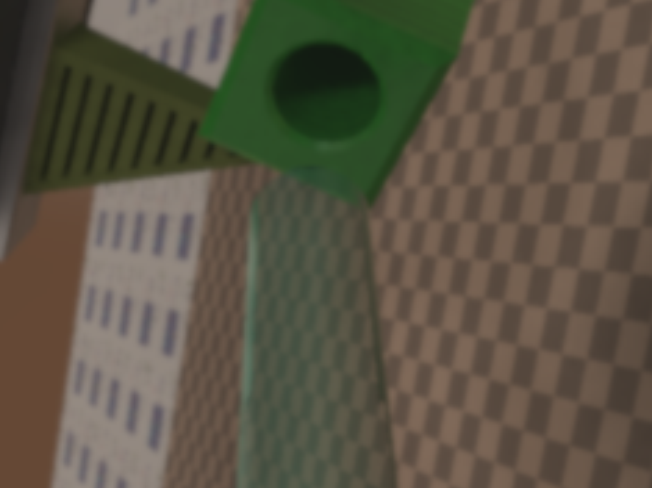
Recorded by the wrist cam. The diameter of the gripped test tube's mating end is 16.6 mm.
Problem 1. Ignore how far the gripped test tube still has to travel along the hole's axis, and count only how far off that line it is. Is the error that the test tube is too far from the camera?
Yes
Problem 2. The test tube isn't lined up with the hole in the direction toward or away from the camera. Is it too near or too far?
Too far
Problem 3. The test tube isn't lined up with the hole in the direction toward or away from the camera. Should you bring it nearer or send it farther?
Nearer
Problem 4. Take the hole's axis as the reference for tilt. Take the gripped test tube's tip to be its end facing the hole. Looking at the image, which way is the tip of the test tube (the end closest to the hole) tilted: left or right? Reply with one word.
left
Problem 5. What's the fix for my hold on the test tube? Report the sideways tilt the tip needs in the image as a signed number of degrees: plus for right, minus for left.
10°
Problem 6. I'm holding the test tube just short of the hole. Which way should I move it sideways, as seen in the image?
Left.
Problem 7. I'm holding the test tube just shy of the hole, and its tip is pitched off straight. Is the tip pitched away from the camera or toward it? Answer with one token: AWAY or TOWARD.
AWAY
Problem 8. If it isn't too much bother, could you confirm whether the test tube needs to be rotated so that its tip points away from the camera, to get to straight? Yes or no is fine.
No
